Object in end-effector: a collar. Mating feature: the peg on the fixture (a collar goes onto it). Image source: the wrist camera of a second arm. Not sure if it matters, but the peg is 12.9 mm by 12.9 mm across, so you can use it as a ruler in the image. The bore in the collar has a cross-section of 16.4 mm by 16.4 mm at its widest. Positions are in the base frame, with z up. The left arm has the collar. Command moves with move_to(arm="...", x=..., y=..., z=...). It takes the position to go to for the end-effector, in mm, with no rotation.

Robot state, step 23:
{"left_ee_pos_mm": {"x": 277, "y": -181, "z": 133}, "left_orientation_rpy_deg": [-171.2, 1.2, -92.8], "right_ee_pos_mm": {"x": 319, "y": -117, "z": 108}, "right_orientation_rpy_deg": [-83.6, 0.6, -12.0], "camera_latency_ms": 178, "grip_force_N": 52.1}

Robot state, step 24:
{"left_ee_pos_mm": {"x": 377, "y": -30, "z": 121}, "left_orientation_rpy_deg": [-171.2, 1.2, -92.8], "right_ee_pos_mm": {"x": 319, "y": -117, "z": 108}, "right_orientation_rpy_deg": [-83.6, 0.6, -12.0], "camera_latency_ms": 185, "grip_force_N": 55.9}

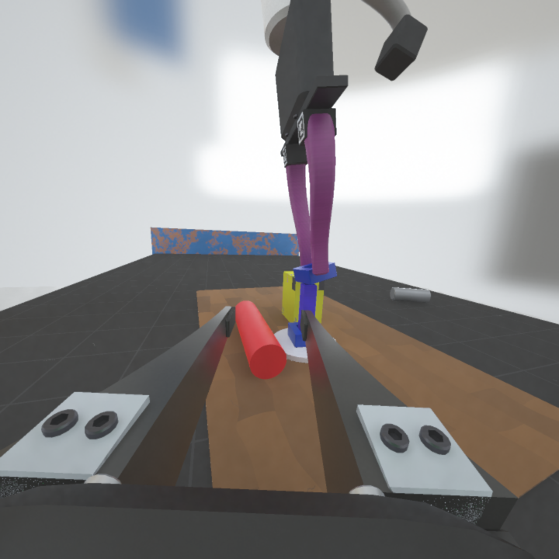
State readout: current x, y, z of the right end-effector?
{"x": 319, "y": -117, "z": 108}

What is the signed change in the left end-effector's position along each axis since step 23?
{"x": 100, "y": 151, "z": -12}
